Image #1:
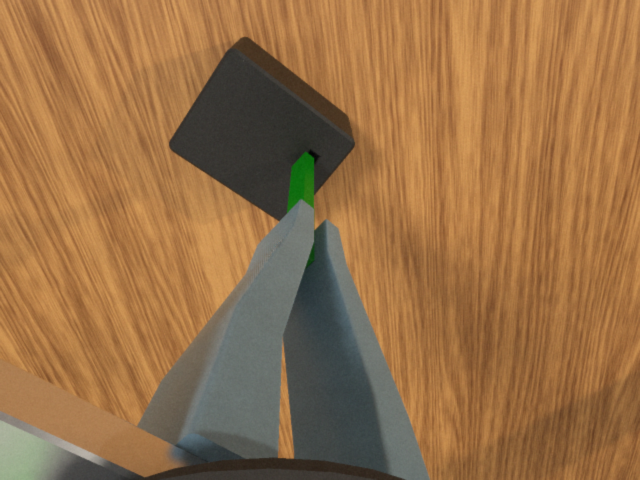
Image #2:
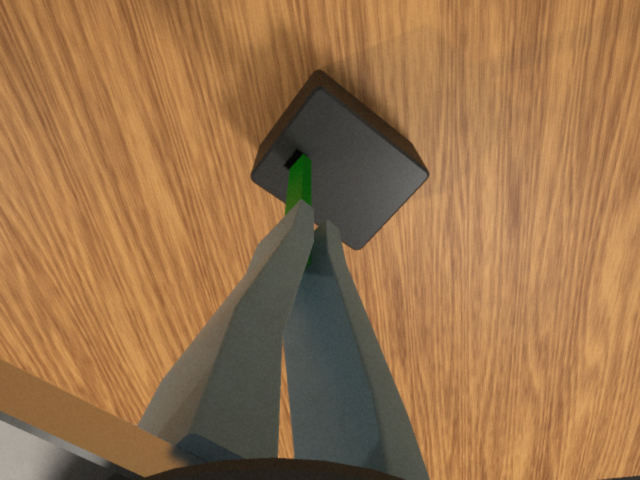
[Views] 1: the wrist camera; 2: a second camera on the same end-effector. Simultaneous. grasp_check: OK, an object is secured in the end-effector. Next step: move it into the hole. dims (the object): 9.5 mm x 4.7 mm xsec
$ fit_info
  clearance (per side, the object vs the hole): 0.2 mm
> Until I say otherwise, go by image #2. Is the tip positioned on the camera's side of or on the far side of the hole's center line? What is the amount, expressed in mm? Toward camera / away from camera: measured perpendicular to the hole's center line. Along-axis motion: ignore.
Far side, 0.6 mm

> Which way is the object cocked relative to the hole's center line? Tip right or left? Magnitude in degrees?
0°
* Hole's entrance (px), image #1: (308, 162)
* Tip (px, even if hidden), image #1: (302, 162)
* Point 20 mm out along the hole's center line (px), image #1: (308, 179)
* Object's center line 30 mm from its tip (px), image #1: (301, 189)
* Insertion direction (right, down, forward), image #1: [-0.02, -0.49, 0.87]
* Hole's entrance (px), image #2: (295, 161)
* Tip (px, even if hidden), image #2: (300, 164)
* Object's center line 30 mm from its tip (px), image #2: (299, 191)
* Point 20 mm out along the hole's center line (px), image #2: (293, 178)
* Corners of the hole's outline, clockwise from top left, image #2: (296, 149), (306, 156), (293, 172), (283, 166)
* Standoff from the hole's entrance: 2.0 mm
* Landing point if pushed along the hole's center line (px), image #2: (300, 162)
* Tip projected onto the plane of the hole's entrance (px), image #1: (302, 160)
